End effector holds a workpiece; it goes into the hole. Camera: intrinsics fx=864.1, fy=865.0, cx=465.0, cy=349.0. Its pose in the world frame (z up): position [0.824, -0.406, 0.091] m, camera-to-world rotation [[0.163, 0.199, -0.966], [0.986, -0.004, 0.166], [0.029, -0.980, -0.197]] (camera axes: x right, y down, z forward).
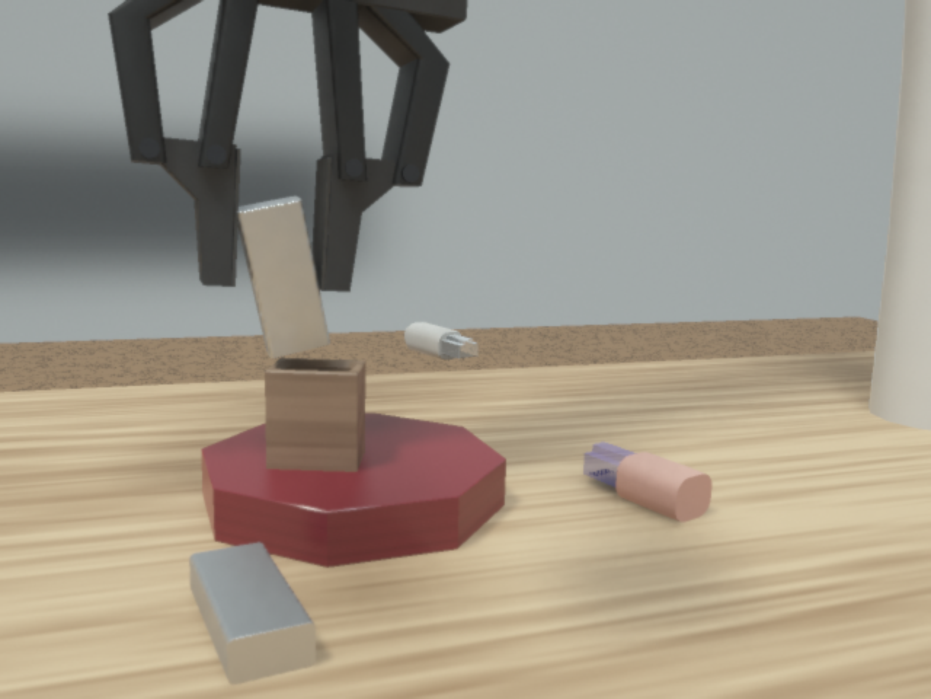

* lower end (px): [298, 346]
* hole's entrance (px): [316, 365]
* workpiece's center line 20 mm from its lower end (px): [282, 274]
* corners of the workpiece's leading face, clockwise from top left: [265, 349], [324, 335], [331, 344], [270, 359]
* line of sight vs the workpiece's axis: 72°
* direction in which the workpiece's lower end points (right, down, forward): [0.13, 0.93, 0.35]
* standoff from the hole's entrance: 4 mm
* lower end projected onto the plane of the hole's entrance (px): [298, 362]
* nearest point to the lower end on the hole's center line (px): [316, 349]
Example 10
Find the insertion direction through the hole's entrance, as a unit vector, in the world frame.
[0.00, 0.00, -1.00]
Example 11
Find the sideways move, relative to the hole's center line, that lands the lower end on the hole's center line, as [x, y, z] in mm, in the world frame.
[3.4, 4.8, 0.0]
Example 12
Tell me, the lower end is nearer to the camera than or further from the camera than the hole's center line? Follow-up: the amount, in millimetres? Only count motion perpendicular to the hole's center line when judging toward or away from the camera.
3 mm further
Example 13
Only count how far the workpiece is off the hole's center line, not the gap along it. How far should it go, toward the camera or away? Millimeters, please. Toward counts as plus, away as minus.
+3 mm
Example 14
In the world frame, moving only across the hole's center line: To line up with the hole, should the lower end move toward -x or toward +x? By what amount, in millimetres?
3 mm +x
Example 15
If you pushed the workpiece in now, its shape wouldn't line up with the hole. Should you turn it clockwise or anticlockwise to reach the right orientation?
Turn it clockwise.
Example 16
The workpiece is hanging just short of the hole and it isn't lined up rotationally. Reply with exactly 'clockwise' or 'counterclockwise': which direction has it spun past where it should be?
counterclockwise
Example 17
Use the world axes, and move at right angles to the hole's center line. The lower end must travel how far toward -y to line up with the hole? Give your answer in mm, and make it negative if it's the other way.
-5
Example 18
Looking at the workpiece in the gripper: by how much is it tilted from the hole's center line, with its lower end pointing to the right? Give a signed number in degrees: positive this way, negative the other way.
11
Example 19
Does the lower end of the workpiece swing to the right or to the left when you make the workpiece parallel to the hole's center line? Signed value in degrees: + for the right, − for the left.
-11
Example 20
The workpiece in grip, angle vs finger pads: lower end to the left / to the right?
right
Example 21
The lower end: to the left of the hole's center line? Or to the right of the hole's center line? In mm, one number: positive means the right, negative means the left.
-5
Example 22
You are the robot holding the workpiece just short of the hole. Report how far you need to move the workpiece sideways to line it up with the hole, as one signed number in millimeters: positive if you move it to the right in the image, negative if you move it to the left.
+5 mm
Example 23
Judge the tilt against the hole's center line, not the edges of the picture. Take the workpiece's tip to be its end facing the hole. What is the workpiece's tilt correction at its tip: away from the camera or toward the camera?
The tip needs 7° toward the camera.
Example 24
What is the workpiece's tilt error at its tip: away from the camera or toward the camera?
The tip is off by 7° away from the camera.
